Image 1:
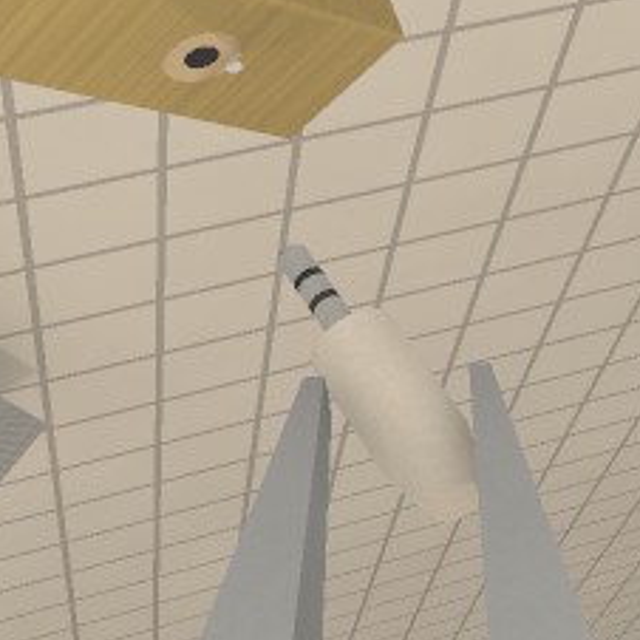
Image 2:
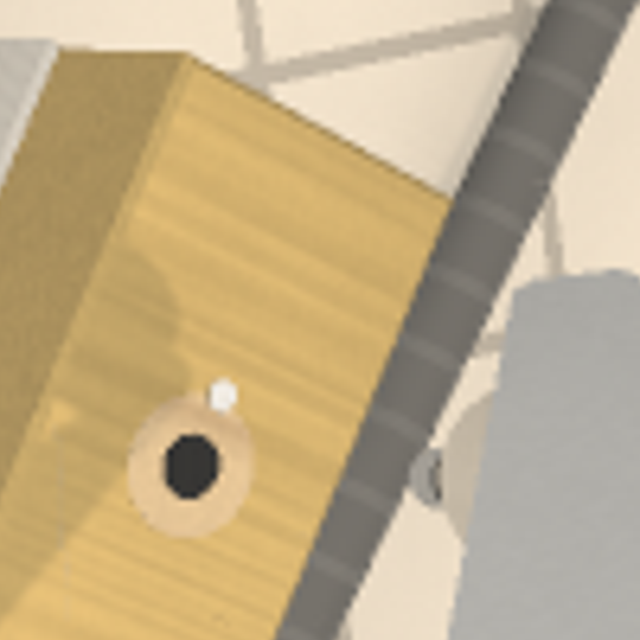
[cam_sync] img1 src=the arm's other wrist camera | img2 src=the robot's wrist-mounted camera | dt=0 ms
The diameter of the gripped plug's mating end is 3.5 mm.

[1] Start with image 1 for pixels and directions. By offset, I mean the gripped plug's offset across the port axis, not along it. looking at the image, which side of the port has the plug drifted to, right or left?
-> right

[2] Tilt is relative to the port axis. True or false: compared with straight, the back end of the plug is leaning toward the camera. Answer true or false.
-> true

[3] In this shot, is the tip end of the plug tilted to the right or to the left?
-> It's tilted to the left.

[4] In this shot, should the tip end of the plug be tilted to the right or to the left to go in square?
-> It should be tilted to the right.

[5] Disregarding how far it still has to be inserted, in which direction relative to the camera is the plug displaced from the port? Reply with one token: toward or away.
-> away

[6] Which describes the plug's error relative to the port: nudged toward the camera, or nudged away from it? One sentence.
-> It's nudged away from the camera.
